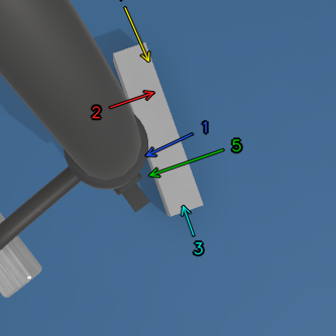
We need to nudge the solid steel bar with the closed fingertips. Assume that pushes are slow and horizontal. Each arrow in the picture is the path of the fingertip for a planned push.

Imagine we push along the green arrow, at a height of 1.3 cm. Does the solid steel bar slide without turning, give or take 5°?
No.
